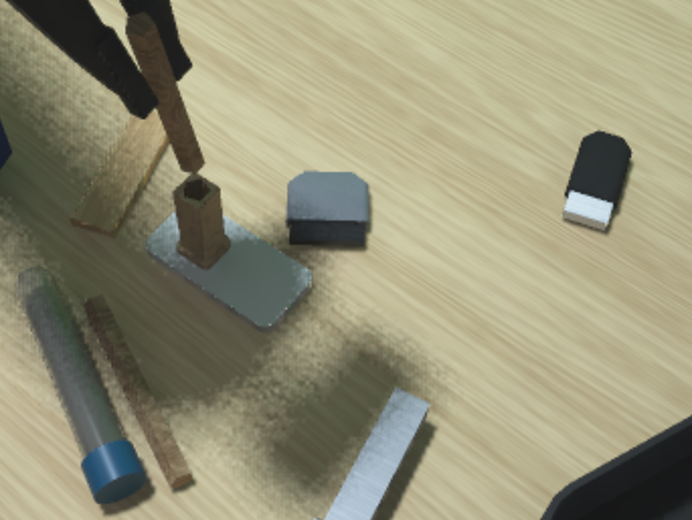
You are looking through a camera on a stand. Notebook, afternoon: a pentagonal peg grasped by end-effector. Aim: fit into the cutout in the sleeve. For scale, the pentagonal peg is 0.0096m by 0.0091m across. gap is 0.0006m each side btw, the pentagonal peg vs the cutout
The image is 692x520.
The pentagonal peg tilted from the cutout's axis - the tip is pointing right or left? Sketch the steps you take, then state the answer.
Tip at [192, 163]
50 mm back along its center line: [164, 90]
If it were straight, that would be at [180, 73]
The difference has a component of 17.8 px left
At about 2.96 px/mm, that's 17.8 / 2.96 = 6.0 mm
Its upper end leans asin(6.0 / 50) = 7° that way, so its tip points right
So: right
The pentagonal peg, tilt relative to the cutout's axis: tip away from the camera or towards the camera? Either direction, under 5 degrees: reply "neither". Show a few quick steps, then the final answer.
Tip at [192, 163]
50 mm back along its center line: [164, 90]
If it were straight, that would be at [180, 73]
The difference has a component of 13.4 px towards the camera
At about 2.19 px/mm, that's 13.4 / 2.19 = 6.1 mm
Its upper end leans asin(6.1 / 50) = 7° that way, so its tip points away from the camera
So: away
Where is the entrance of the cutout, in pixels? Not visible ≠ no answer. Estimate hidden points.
[196, 189]
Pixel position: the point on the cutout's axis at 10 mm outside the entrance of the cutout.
[194, 174]
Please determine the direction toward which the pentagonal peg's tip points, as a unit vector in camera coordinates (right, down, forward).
[0.10, 0.45, 0.89]
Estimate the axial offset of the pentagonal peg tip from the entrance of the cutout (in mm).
16.2
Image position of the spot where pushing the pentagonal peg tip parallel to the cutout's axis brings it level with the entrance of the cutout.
[195, 189]
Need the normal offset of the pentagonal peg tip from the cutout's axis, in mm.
0.4
